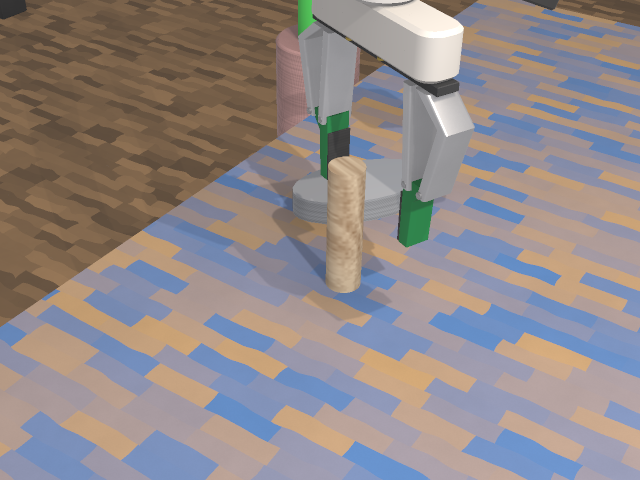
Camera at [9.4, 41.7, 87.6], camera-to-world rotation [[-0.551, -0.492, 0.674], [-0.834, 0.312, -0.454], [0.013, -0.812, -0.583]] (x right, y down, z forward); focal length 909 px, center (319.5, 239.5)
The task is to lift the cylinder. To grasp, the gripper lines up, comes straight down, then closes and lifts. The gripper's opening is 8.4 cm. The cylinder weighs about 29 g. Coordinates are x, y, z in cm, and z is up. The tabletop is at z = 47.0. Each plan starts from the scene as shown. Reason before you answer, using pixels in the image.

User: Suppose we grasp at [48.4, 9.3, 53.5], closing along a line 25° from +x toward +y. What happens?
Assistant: Open fingertips: [341, 196] and [453, 234]
Their height above the table: 6.5 cm
Way in: a finger hits the cylinder at [342, 157].
Answer: A finger hits the cylinder on the way in.

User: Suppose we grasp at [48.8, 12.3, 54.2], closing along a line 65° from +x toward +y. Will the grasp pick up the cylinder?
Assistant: Open fingertips: [292, 222] and [418, 212]
Their height above the table: 7.2 cm
Way in: clear.
Between the pads: nothing. They close 0.3 cm to the side of it.
Answer: No.

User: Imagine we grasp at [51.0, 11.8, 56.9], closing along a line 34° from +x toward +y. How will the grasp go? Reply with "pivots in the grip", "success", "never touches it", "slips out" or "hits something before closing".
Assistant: Open fingertips: [285, 151] and [405, 177]
Their height above the table: 9.9 cm
Way in: clear.
Between the pads: nothing. They close 0.3 cm short of it.
Answer: never touches it

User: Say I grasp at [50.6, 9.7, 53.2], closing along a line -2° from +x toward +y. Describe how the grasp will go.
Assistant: Open fingertips: [338, 177] and [407, 235]
Their height above the table: 6.2 cm
Way in: clear.
The fingers overlap it by 3.5 cm from their tips.
They only catch its edge, so the first finger pushes it aside.
Answer: A finger catches its edge, and pushes it aside.
